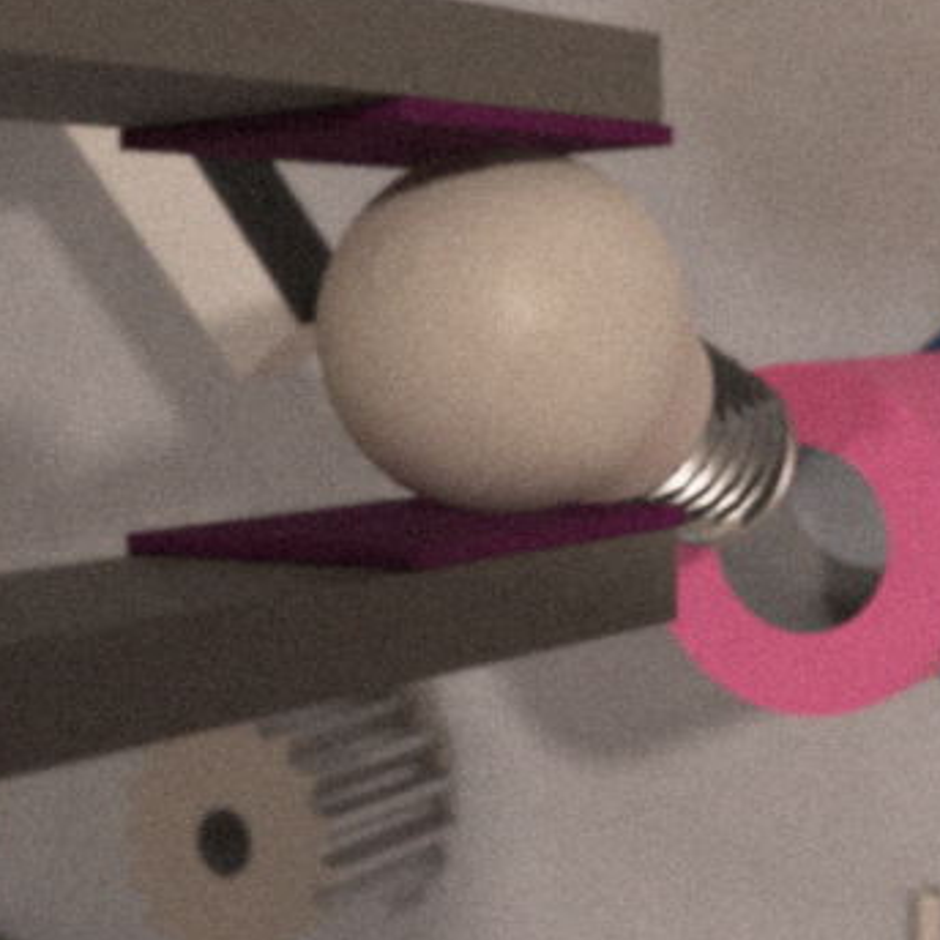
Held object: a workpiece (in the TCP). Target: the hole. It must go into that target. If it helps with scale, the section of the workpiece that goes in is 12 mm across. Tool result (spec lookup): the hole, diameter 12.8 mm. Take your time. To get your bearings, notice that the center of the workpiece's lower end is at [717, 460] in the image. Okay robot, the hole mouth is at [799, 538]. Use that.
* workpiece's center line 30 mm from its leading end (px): [449, 296]
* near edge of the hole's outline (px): [886, 521]
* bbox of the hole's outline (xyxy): [714, 444, 888, 633]
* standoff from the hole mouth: 9 mm
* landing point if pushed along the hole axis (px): [777, 451]
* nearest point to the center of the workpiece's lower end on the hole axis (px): [740, 554]
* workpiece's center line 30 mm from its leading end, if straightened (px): [462, 502]
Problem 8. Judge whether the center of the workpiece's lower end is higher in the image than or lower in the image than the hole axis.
higher
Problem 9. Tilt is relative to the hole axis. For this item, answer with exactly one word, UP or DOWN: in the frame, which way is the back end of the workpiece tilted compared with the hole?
UP
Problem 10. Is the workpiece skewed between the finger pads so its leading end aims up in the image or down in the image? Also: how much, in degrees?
down, 21°
